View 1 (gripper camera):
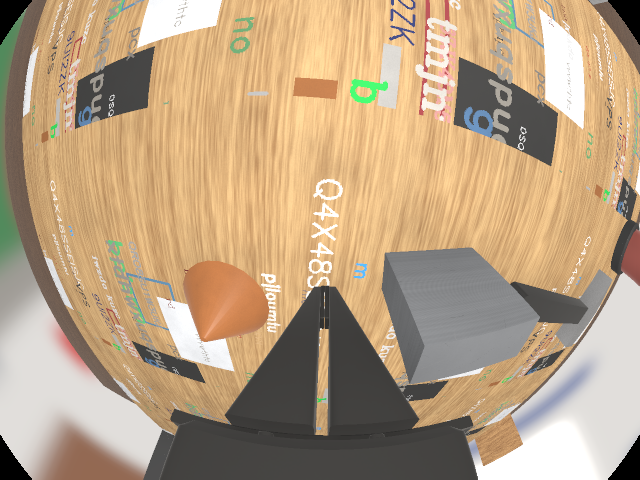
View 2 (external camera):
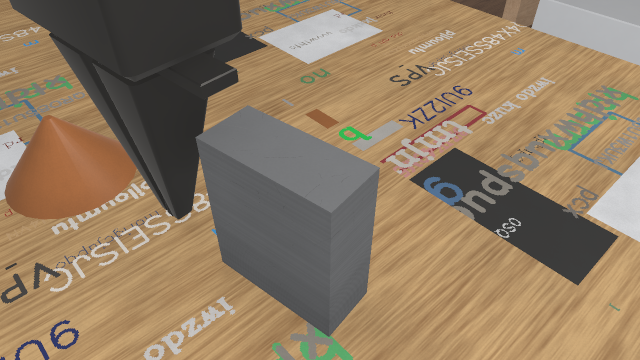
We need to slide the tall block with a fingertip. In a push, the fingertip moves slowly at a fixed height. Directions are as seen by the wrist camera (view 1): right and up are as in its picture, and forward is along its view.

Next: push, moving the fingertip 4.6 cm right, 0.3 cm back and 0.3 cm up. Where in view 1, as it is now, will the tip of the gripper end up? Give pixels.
(392, 285)

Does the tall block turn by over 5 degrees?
No
